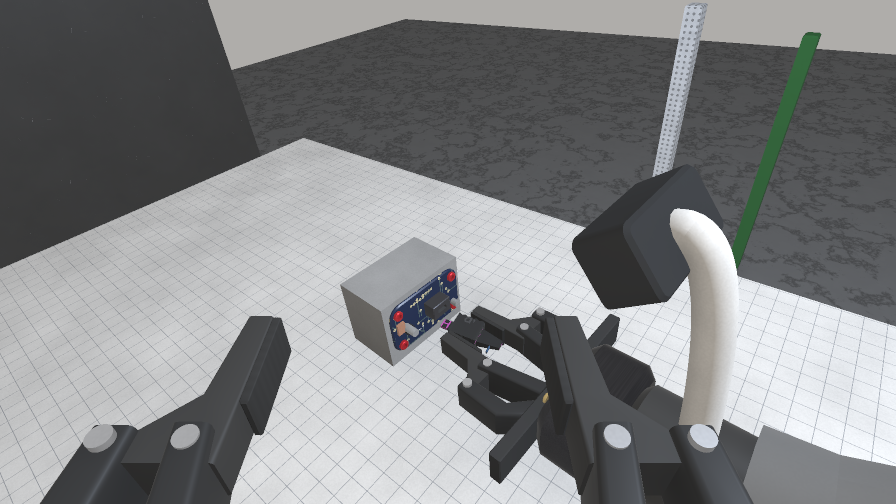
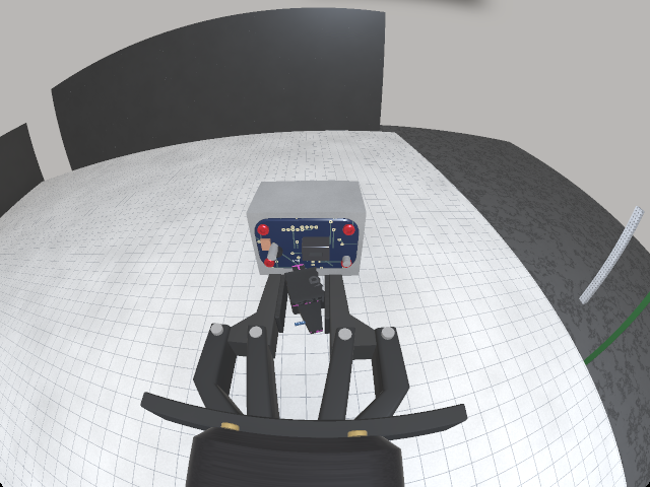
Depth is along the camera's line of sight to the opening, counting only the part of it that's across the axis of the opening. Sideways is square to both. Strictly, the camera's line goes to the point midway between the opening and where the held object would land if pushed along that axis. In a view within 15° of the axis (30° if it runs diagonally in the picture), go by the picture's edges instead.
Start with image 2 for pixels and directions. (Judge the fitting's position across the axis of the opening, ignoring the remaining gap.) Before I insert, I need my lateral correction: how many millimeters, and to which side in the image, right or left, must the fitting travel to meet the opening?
8.1 mm, right
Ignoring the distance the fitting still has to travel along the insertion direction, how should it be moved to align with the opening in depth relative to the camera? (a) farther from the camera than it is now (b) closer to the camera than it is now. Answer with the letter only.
b
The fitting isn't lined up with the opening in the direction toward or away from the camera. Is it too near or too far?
Too far
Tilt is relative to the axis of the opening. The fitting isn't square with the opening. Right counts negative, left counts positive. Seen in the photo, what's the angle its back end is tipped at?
-16°
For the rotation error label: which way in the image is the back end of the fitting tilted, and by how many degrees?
Right, 16°
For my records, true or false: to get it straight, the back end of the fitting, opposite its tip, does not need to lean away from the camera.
True
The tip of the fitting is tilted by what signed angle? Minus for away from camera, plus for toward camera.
+5°
